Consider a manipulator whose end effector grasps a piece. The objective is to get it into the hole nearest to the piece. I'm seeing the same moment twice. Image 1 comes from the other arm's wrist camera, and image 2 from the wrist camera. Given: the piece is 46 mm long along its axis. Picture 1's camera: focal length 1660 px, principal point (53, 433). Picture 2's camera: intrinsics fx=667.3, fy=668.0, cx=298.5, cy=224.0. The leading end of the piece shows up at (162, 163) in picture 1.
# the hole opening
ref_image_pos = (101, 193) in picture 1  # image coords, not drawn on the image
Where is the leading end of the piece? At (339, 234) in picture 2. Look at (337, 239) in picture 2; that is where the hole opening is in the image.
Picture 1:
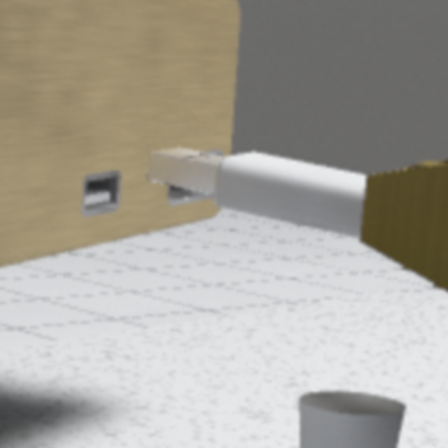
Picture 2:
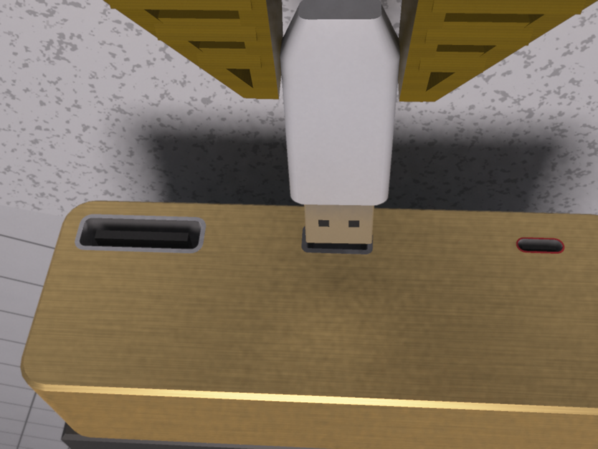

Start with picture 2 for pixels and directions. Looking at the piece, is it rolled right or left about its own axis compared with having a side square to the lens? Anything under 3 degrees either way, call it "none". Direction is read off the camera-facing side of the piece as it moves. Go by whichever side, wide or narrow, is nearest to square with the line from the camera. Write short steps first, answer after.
Across its tip, its midline runs from (306, 234) to (371, 235)
Square to the camera, that would run from (306, 234) to (371, 234)
So it's rolled about 1° left
Final answer: none
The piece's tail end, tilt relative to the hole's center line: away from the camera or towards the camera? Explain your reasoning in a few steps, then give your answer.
If it were straight, the piece would be seen about 33° from end-on
It's seen about 40° from end-on
Its tail end leans 40 - 33 = 7° away from the camera, so its tip points towards the camera
Final answer: away
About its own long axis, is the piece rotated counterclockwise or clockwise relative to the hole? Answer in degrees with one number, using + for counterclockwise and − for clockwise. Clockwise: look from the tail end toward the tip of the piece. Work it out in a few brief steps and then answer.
Across its tip, its midline runs from (306, 234) to (371, 235)
Matched to the hole, that would run from (306, 234) to (371, 235)
So it's rolled about 0°
Final answer: 0
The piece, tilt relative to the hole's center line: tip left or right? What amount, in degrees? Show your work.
Tip at (339, 234)
30 mm back along its center line: (339, 106)
If it were straight, that would be at (343, 122)
The difference has a component of 4.4 px left
At about 6.72 px/mm, that's 4.4 / 6.72 = 0.7 mm
Its tail end leans asin(0.7 / 30) = 1° that way, so its tip points right
Final answer: 1 degree right
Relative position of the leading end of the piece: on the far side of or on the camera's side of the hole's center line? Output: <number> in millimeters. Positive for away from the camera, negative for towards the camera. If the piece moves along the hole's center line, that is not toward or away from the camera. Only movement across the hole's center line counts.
-5.6
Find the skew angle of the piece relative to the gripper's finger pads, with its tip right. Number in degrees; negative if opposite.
1
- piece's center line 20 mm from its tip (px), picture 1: (281, 189)
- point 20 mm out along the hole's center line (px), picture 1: (217, 204)
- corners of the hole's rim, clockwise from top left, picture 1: (85, 181), (118, 176), (116, 204), (84, 211)
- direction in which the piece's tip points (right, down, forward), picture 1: [-0.89, -0.26, 0.38]
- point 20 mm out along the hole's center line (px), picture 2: (339, 178)
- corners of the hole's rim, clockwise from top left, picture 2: (307, 228), (367, 230), (367, 250), (306, 248)
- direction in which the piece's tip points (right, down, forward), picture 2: [0.04, 0.65, 0.76]
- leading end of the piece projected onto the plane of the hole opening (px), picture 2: (337, 263)
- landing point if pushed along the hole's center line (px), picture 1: (102, 158)
